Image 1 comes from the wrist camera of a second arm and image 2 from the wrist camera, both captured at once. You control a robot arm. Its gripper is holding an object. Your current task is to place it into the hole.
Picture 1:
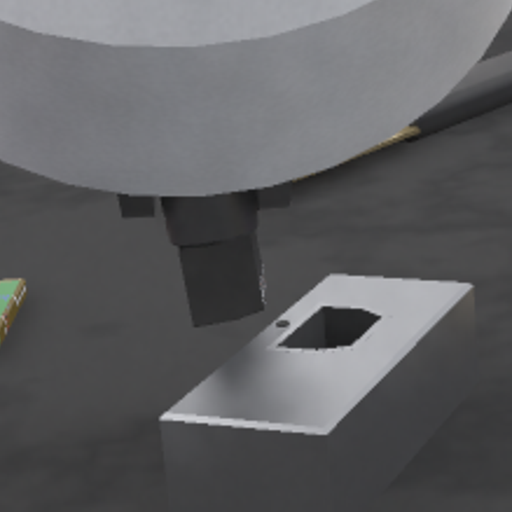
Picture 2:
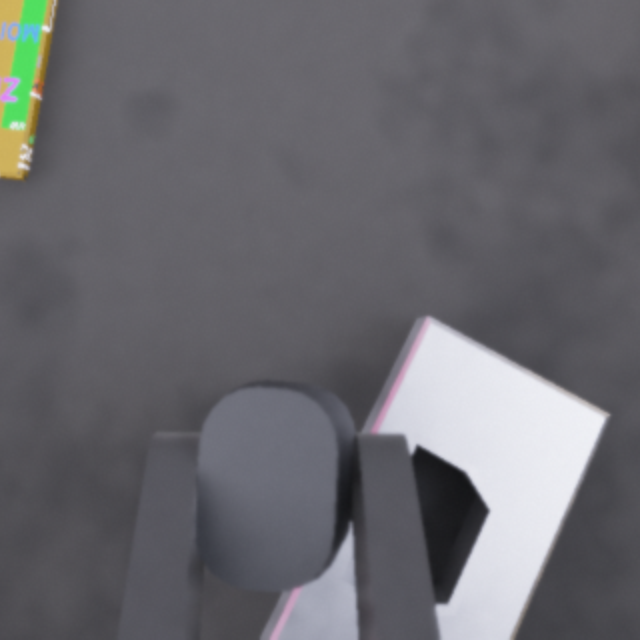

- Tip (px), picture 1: [231, 305]
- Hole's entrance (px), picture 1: [333, 328]
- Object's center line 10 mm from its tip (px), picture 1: [219, 242]
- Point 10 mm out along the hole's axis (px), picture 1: [327, 265]
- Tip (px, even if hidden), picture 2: [303, 464]
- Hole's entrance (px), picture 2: [427, 532]
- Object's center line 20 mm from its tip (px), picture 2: [281, 477]
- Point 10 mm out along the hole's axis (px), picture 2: [436, 548]
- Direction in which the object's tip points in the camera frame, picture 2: [0.13, 0.32, 0.94]
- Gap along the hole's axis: 2.7 mm
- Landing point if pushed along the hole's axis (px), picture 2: [303, 461]
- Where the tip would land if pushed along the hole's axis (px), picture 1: [233, 321]
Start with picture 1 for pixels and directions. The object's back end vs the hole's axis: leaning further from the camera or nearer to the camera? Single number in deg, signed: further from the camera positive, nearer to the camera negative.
3
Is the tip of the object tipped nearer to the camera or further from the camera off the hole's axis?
Nearer
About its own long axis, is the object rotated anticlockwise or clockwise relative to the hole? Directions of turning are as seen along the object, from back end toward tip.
Anticlockwise
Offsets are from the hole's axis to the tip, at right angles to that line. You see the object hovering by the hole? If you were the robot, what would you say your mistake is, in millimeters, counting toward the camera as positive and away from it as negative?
-7.6 mm
